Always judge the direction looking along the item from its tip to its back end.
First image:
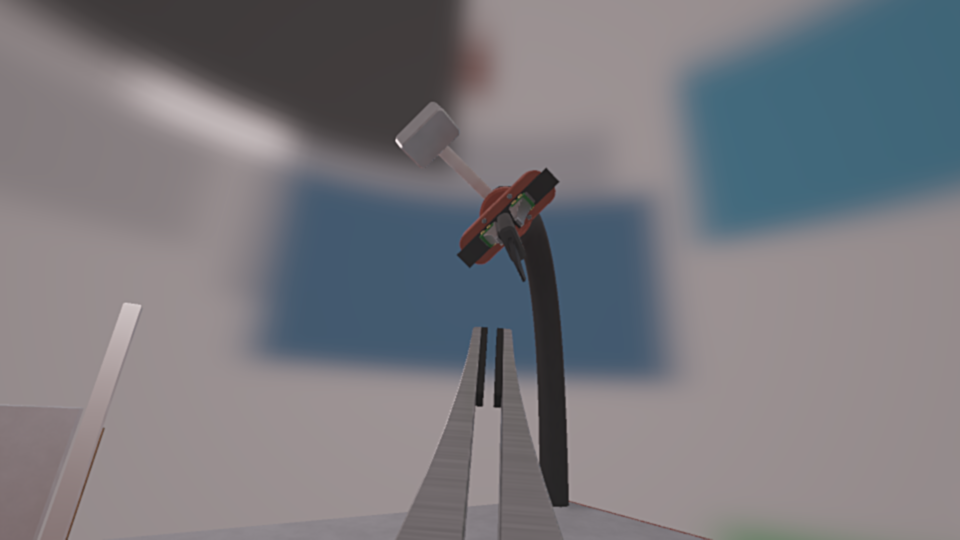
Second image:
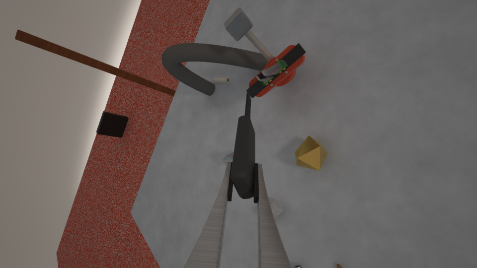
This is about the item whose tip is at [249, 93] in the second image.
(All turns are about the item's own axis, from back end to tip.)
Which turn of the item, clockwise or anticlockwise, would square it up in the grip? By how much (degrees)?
Anticlockwise, 19 deg

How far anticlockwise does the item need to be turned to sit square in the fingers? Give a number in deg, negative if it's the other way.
+19

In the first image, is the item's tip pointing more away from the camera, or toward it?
Toward
